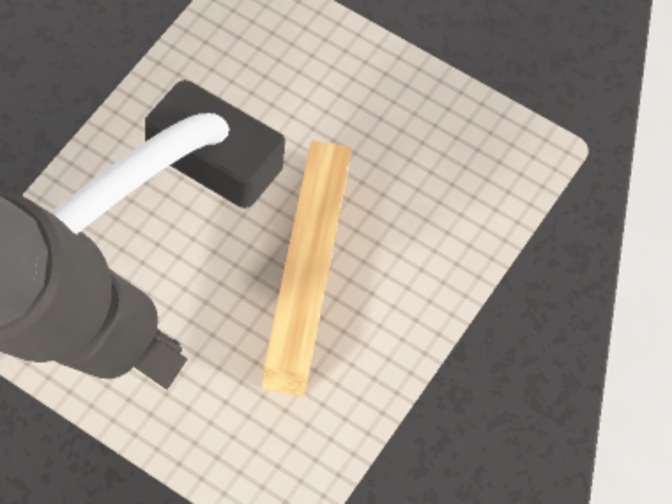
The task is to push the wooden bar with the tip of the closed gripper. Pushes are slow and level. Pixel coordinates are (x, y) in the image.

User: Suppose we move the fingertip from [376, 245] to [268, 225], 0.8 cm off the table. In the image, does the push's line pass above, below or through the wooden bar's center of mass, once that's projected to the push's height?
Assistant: Above it

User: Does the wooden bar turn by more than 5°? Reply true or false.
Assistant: true
